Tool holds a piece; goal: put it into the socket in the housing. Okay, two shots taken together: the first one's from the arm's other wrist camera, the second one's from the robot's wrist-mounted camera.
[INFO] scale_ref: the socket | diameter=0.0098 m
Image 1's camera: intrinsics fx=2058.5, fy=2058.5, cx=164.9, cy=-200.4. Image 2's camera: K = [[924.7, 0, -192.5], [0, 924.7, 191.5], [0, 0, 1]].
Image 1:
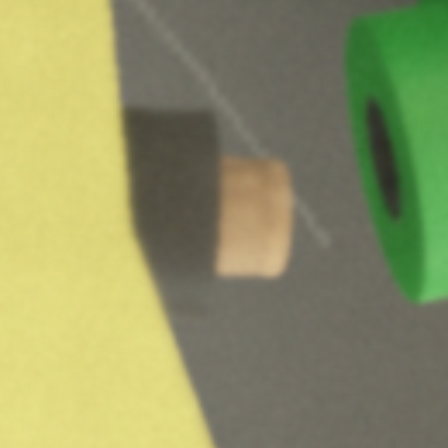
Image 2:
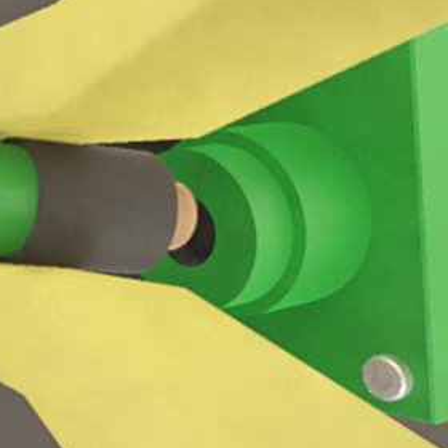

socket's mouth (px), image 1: (383, 158)
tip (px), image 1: (280, 217)
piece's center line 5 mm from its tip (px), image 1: (215, 214)
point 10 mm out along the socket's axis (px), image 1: (262, 182)
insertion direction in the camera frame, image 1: [0.98, -0.17, 0.12]
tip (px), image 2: (173, 216)
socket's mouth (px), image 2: (185, 230)
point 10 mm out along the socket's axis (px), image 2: (132, 240)
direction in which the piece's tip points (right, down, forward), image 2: [0.95, 0.09, 0.31]
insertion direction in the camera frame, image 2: [0.90, -0.12, 0.42]
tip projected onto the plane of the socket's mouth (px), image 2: (230, 205)
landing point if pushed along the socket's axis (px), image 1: (411, 191)

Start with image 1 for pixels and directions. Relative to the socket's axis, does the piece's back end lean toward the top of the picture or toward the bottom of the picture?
up

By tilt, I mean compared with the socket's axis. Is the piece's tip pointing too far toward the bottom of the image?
Yes

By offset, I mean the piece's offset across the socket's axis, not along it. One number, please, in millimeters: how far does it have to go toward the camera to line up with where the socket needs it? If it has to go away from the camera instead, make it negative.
-8.2 mm

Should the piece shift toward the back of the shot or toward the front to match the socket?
Toward the back

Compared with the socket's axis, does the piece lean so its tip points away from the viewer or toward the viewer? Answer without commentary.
away

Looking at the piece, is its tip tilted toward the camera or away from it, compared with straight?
away

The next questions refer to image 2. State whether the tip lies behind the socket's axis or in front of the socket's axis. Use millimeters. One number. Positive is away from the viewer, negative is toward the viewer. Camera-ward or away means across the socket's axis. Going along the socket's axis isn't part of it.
-8.4

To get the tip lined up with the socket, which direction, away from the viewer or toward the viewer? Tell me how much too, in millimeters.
away, 8.4 mm

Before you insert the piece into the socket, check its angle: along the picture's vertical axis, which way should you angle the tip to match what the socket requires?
Up

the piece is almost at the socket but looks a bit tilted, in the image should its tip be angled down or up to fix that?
its tip should be angled up.
